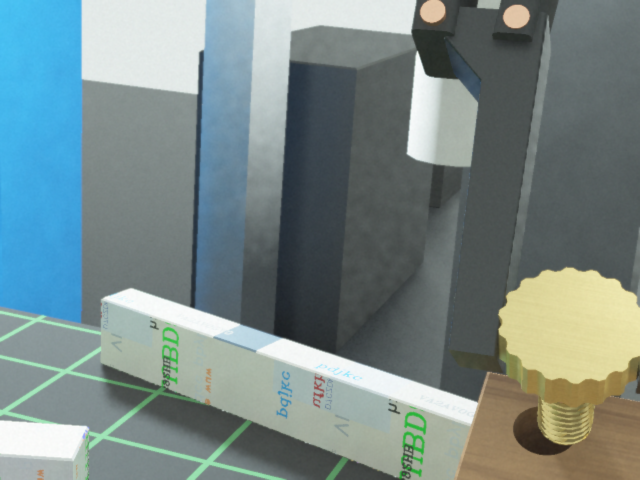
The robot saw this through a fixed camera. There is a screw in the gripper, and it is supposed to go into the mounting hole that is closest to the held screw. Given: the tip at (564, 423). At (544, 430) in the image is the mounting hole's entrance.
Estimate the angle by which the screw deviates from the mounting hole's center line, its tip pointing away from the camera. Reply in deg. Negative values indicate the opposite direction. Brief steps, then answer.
If it were straight, the screw would be seen about 39° from end-on
It's seen about 33° from end-on
Its tail end leans 39 - 33 = 6° towards the camera, so its tip points away from the camera
Answer: 6

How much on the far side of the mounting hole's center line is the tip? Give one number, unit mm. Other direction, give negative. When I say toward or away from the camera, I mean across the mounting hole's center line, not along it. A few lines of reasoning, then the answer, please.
Tip at (564, 423), mounting hole at (544, 430)
Gap along the axis ≈ 0.6 mm
Pushed straight in, it lands at (564, 425)
Its miss has a component of 7.1 px away from the camera
Scale that way ≈ 4.28 px/mm
Offset = 7.1 / 4.28 = 1.7 mm
Answer: 1.7

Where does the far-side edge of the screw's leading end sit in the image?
(566, 401)

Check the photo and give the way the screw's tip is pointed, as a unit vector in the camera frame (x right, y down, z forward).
[0.12, 0.68, 0.73]

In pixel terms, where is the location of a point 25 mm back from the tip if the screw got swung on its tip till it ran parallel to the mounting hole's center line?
(573, 328)
